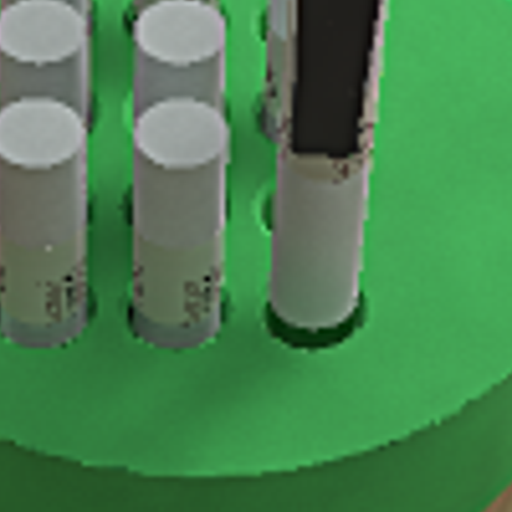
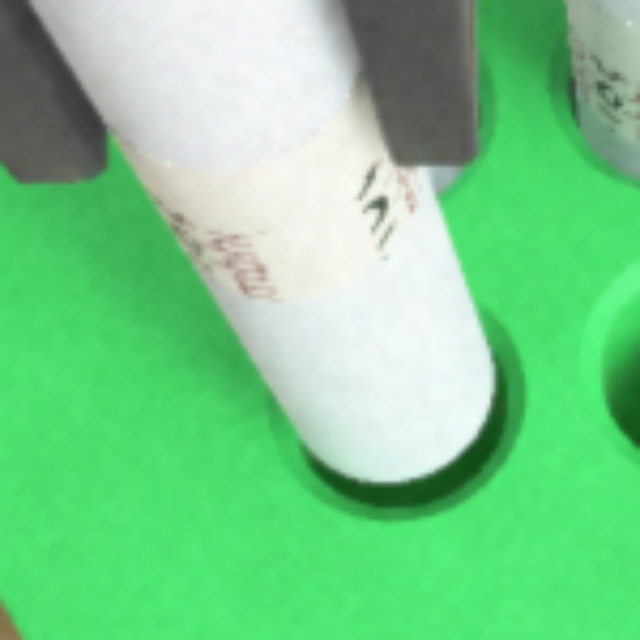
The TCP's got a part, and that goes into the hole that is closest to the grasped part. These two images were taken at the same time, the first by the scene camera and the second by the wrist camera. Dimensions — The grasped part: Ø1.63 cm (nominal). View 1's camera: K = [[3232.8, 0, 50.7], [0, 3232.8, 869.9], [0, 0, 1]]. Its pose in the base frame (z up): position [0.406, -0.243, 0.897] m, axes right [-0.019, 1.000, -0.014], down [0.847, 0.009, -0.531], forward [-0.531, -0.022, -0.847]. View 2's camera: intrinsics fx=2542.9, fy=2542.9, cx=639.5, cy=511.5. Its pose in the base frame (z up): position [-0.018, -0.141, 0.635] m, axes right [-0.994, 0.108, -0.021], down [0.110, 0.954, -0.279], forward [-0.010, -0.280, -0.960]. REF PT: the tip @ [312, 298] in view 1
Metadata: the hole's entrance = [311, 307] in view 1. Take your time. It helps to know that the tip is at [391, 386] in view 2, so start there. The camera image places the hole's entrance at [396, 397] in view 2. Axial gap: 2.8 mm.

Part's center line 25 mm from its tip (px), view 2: [336, 270]
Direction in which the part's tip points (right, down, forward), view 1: [0.02, 0.50, 0.87]
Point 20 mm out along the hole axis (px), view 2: [365, 307]
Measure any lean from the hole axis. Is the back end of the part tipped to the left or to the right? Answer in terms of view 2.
left
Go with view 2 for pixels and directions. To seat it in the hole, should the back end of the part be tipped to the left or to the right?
right
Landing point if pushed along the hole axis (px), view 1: [311, 308]
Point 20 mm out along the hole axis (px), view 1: [317, 232]
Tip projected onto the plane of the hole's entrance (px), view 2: [395, 397]
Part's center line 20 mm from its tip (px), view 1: [318, 225]
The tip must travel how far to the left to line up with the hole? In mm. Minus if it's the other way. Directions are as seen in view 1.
0
